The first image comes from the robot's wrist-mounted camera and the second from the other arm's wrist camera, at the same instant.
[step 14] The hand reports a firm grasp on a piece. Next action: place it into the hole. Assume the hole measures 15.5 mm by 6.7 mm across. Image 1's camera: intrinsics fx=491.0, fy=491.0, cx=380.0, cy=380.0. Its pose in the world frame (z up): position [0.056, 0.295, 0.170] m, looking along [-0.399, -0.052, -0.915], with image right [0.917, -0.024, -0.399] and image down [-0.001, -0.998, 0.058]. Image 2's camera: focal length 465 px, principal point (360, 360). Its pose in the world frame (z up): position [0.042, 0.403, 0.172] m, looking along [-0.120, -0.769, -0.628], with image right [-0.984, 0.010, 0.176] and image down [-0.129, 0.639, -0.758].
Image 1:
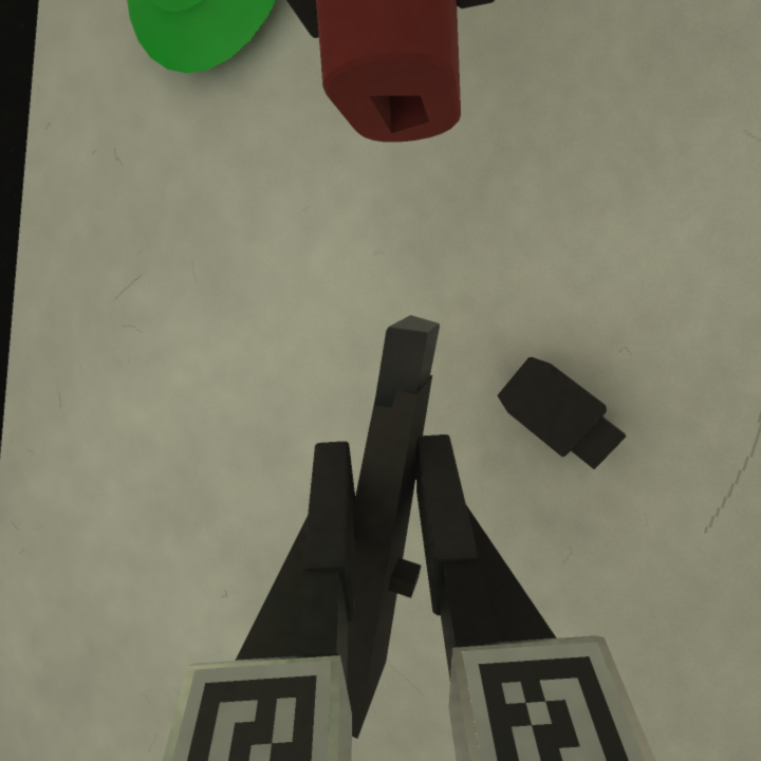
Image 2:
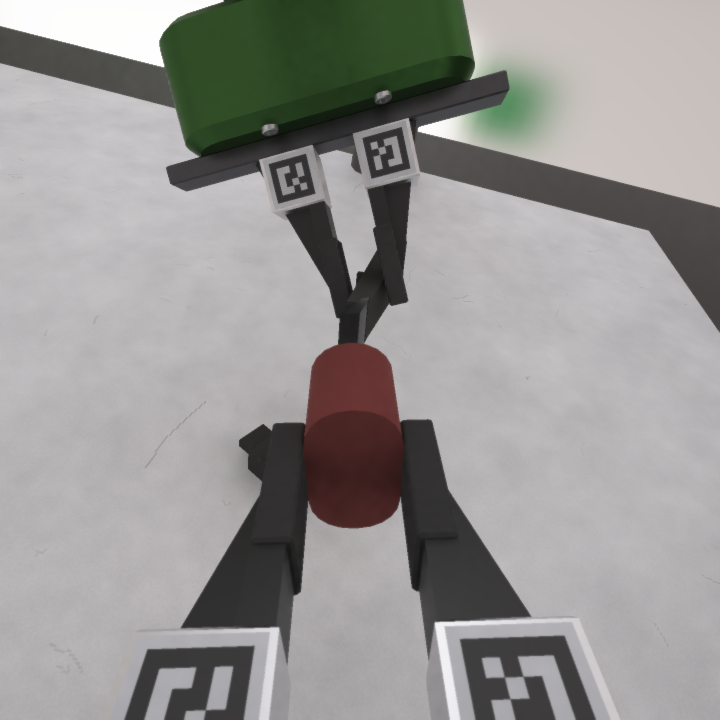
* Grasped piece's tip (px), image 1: (416, 323)
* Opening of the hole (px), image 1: (403, 113)
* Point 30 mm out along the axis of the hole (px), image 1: (414, 315)
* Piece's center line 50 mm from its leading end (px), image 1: (370, 581)
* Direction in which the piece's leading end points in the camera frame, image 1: [0.15, -0.94, -0.31]
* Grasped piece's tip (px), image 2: (348, 334)
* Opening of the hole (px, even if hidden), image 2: (350, 407)
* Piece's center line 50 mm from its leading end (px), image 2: (381, 280)
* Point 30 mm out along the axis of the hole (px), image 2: (349, 336)
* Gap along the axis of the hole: 31.3 mm
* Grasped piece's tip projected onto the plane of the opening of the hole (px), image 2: (349, 407)
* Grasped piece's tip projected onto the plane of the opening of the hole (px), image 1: (405, 112)
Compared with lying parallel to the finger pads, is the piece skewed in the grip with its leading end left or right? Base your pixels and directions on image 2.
Left
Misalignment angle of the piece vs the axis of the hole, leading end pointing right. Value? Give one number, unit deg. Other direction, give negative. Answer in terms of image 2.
-14.4
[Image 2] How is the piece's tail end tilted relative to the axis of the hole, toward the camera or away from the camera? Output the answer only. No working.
Away
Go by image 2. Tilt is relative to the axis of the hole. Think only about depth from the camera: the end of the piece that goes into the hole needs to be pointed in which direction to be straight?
Away from the camera
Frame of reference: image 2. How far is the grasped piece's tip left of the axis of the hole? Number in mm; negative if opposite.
0.3
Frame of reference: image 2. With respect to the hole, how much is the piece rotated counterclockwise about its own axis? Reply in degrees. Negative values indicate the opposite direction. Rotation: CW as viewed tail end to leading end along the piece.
4.4
